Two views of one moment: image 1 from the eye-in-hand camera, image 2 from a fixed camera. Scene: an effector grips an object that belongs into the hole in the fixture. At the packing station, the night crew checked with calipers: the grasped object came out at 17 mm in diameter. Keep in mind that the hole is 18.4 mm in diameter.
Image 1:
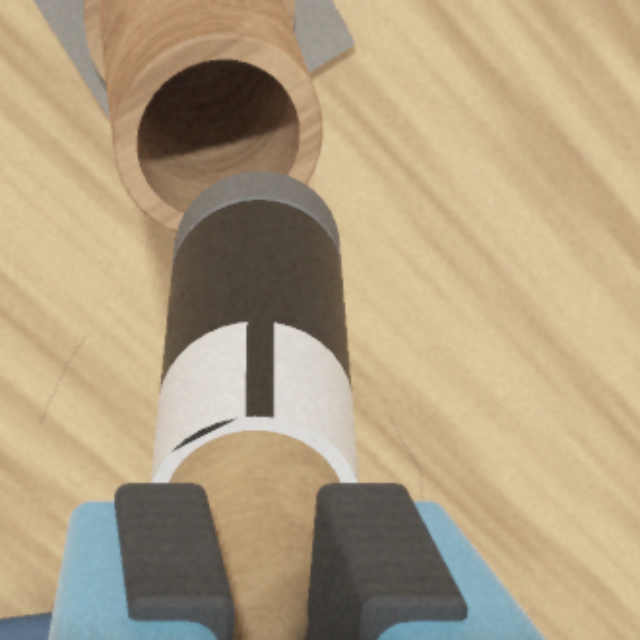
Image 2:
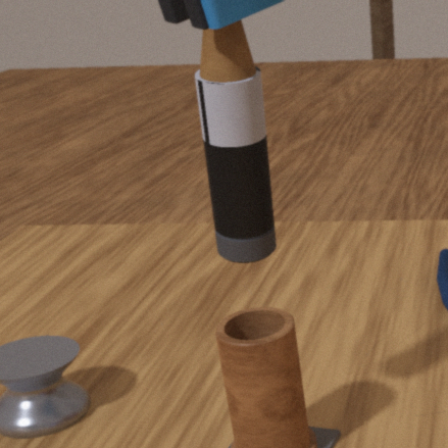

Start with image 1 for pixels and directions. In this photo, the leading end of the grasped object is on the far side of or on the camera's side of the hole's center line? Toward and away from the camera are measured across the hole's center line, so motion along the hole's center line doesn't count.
far side
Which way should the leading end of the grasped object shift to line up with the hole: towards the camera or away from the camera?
towards
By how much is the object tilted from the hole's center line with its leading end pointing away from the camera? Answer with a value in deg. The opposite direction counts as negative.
3
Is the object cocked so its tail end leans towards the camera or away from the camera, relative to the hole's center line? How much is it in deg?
towards, 3 degrees
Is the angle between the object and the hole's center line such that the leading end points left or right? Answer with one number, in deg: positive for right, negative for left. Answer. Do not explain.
6
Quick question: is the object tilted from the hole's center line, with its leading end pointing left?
no
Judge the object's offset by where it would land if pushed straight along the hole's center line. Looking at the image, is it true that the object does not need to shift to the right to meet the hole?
Yes
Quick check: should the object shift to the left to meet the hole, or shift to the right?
It should shift to the left.
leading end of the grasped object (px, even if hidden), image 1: (256, 247)
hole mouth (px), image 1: (218, 141)
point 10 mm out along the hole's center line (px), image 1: (226, 175)
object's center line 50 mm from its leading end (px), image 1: (253, 493)
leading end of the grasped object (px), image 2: (247, 250)
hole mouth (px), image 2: (254, 324)
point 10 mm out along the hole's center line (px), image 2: (250, 295)
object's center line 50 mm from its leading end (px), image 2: (229, 82)
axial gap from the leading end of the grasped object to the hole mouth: 22.9 mm
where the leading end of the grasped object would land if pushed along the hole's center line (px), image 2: (258, 319)
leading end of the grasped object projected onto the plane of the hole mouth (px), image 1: (235, 162)
